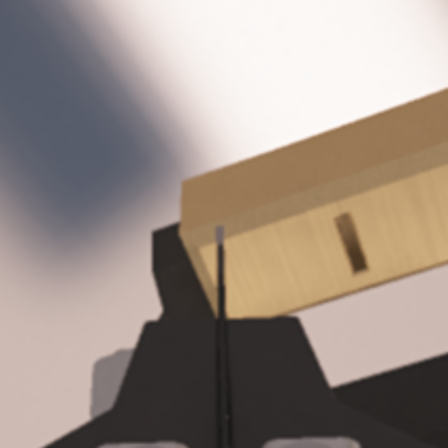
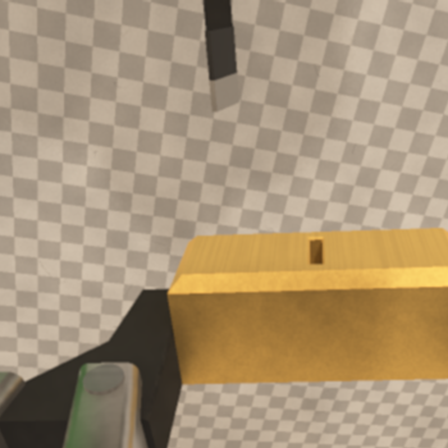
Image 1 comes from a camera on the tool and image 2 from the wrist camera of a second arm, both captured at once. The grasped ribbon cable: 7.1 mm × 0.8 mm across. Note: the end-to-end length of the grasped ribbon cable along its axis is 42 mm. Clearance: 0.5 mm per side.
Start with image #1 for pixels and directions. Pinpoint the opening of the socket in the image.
(351, 244)
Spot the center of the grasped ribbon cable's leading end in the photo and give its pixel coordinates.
(220, 257)
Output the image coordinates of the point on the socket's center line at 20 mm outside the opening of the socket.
(374, 340)
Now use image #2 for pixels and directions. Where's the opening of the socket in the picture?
(316, 249)
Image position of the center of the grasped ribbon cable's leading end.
(226, 106)
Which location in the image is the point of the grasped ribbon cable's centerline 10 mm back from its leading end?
(219, 28)
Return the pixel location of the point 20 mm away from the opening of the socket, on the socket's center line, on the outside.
(311, 95)
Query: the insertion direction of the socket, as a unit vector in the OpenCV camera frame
[0.05, 0.86, 0.50]
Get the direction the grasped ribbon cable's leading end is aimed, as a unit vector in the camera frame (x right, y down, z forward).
[0.04, 0.88, 0.47]
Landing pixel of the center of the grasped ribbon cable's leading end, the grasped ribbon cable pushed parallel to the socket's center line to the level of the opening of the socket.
(236, 216)
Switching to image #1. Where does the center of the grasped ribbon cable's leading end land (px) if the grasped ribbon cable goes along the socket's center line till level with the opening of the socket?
(218, 185)
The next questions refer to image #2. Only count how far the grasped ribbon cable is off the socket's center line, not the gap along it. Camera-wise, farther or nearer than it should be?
Farther
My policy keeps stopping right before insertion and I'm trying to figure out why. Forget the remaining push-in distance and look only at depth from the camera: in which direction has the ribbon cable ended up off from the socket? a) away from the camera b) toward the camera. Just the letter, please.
a
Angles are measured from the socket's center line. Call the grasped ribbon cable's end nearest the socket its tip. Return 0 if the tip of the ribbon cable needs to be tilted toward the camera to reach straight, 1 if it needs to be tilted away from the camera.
1
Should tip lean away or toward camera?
away
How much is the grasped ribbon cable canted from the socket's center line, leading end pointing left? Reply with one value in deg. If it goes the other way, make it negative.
1
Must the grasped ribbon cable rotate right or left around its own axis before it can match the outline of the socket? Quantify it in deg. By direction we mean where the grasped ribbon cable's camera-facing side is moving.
19° right
